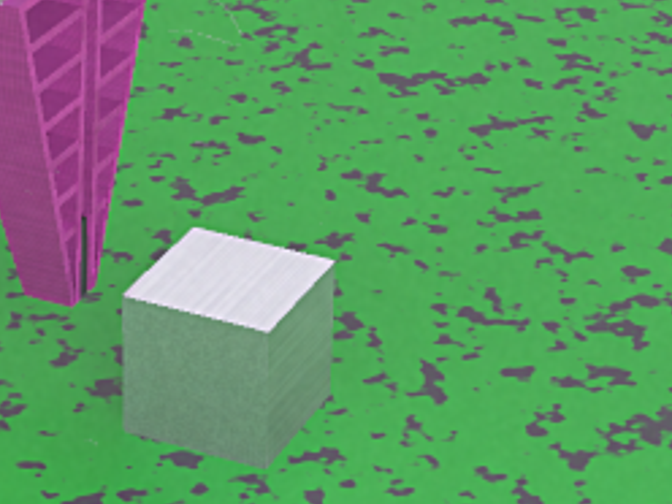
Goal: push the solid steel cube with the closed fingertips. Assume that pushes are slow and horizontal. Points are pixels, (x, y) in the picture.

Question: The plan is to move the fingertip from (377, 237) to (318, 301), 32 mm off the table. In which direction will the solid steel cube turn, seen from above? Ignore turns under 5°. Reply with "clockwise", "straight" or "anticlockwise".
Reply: clockwise
